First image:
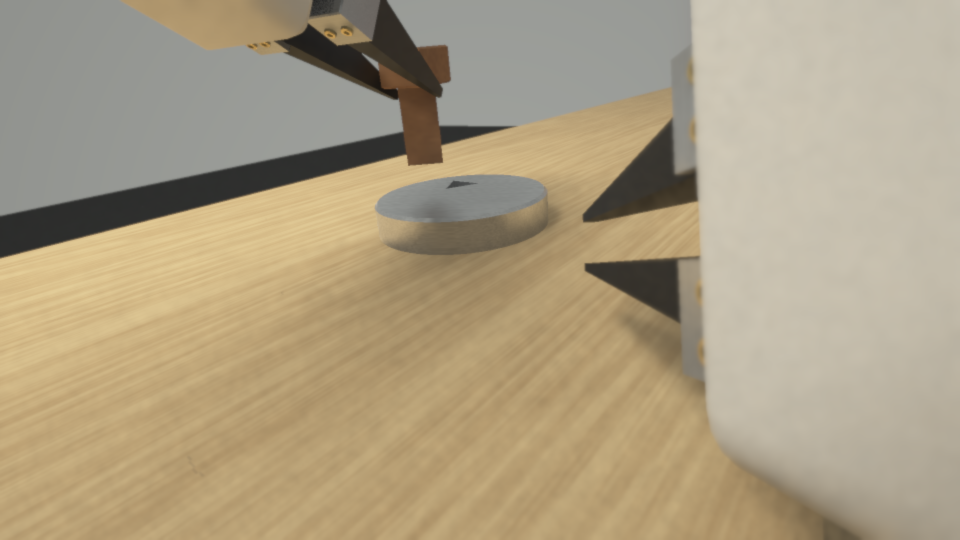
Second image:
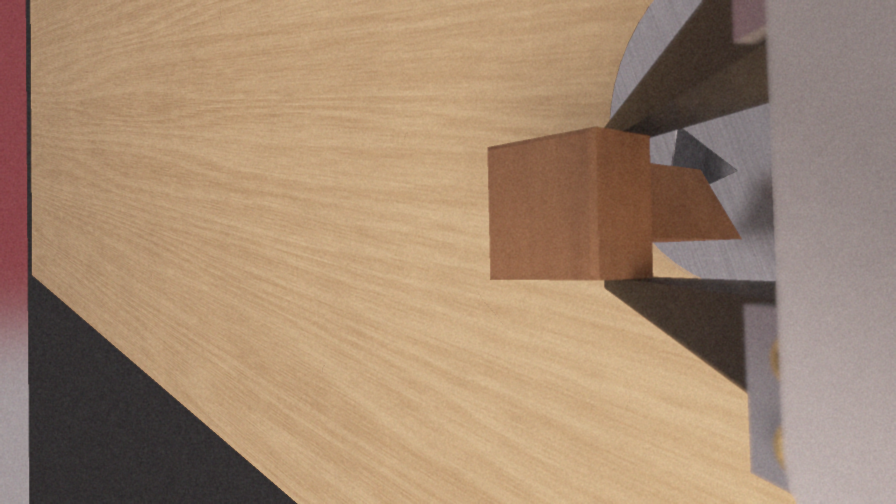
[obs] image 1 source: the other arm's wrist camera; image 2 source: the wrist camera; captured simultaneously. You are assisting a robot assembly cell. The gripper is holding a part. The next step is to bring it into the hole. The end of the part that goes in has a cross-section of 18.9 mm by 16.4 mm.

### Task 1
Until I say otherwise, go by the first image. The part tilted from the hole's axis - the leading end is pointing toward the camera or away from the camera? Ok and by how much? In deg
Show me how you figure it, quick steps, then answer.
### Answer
If it were straight, the part would be seen about 80° from end-on
It's seen about 78° from end-on
Its rear end leans 80 - 78 = 2° toward the camera, so its leading end points away from the camera
Final answer: 2° away
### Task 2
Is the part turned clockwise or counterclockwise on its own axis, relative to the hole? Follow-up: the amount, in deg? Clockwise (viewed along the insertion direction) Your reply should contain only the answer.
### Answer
19° clockwise
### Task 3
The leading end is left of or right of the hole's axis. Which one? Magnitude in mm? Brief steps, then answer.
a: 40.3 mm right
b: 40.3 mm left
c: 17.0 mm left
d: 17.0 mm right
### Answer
Leading end at (426, 162), hole at (459, 183)
Gap along the axis ≈ 14.0 mm
Pushed straight in, it lands at (429, 187)
Its miss has a component of 30.4 px left
Scale that way ≈ 1.79 px/mm
Offset = 30.4 / 1.79 = 17.0 mm
Final answer: c
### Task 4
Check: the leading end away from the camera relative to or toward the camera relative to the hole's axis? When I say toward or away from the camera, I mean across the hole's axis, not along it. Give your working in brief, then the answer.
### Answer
The first image: leading end at (426, 162), hole at (459, 183)
The second image: leading end at (701, 217), hole at (692, 166)
Let g be the gap along the axis, d the offset away from the first image's camera, and s the offset to the right in the first image
s ≈ -16.9 mm
In the first image it looks 13.3 mm out along the axis: 0.98 g + 0.22 d + 0.01 s = 13.3
In the second image it looks 11.3 mm across the axis (down is positive): 0.7 d - 0.71 s = 11.3
Solving: g = 14.0 mm, d = -1.0 mm
Final answer: Toward
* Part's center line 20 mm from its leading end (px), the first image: (421, 124)
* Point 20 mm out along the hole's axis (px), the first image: (456, 147)
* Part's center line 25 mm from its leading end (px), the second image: (639, 213)
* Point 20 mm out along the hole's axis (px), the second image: (645, 163)
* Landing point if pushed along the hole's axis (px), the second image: (733, 217)
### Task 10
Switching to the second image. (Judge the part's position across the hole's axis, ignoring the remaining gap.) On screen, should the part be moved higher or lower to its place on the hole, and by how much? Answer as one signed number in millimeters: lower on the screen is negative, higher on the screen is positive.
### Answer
+12.0 mm
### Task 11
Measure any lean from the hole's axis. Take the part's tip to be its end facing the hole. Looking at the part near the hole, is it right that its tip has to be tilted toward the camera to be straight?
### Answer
Yes
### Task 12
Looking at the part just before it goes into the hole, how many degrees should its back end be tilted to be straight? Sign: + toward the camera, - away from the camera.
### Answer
-2°
